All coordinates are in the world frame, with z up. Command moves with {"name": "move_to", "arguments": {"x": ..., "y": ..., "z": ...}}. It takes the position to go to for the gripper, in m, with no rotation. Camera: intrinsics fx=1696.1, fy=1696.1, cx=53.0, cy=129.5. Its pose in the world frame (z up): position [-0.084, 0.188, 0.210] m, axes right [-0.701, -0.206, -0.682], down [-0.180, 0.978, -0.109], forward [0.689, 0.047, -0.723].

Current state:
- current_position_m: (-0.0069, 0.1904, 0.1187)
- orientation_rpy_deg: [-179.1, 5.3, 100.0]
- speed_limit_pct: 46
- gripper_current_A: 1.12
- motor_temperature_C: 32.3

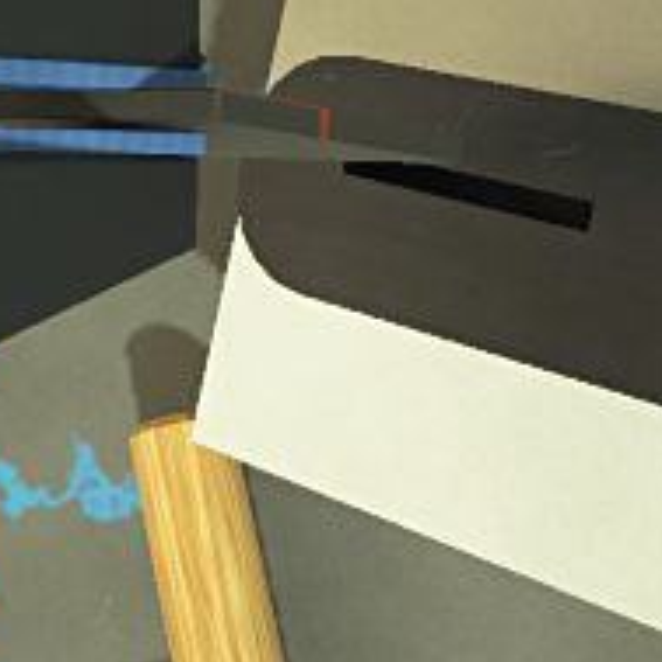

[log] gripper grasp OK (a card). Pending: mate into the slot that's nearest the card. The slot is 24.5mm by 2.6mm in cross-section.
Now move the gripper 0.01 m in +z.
{"name": "move_to", "arguments": {"x": -0.0069, "y": 0.1904, "z": 0.1287}}
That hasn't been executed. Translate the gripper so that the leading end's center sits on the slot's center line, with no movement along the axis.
{"name": "move_to", "arguments": {"x": -0.0104, "y": 0.1916, "z": 0.1187}}
